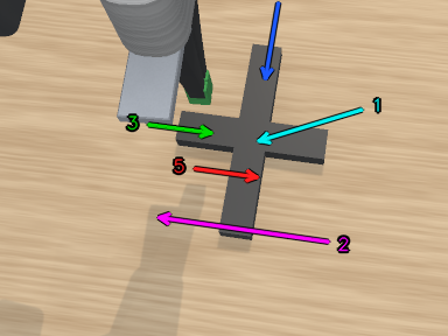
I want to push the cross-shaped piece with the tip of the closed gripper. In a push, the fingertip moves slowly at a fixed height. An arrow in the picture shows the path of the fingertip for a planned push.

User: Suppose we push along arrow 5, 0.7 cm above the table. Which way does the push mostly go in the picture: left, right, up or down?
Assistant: right

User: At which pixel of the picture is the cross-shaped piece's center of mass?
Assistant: (252, 137)

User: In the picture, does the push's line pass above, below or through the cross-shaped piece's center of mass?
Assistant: Below it

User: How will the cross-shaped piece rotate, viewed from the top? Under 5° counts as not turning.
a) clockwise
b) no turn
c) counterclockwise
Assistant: c
